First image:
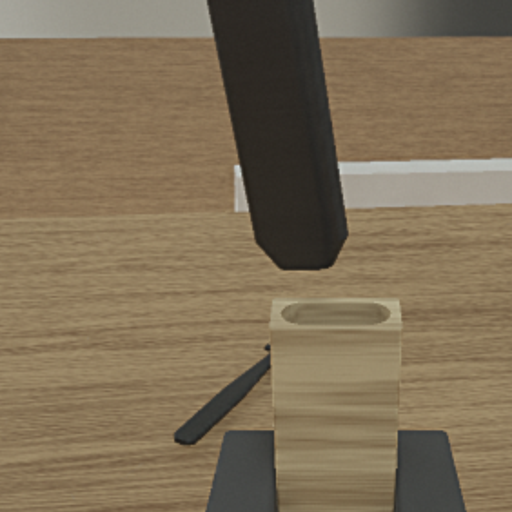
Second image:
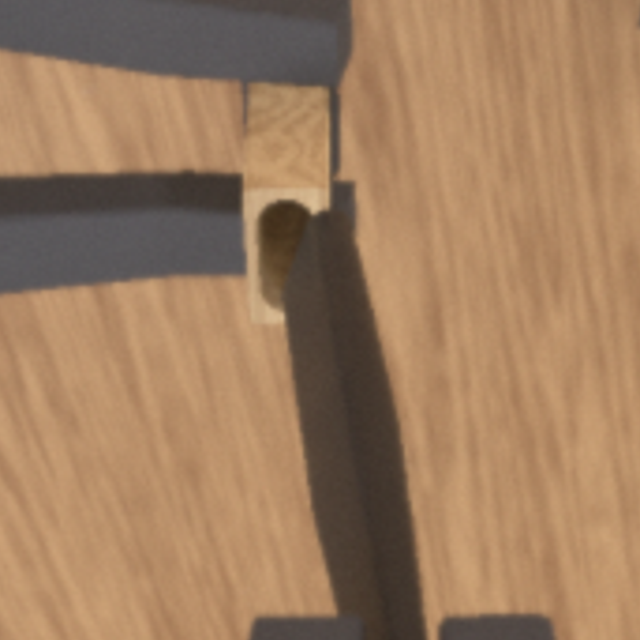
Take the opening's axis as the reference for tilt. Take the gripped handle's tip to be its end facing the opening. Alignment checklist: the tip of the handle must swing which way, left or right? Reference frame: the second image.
right

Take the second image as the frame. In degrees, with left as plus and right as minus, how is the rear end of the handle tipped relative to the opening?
-4°

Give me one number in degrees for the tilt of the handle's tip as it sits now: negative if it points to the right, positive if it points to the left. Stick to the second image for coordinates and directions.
+4°

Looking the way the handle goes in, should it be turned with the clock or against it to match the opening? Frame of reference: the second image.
Against it

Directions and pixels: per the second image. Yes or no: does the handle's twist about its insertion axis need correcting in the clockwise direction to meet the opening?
No

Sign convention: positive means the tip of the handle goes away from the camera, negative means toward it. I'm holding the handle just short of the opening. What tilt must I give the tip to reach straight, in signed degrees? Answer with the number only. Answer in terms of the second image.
-9

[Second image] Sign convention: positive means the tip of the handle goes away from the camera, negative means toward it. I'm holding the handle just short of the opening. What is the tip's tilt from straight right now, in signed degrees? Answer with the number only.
9

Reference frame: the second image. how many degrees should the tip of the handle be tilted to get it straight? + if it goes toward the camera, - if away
+9°

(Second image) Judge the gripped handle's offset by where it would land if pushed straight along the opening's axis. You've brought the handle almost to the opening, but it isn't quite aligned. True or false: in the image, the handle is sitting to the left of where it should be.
False

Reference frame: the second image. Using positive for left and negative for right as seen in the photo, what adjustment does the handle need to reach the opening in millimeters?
+3.1 mm

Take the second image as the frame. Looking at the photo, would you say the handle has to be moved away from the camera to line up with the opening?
Yes

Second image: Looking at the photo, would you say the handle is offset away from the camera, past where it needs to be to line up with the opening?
No
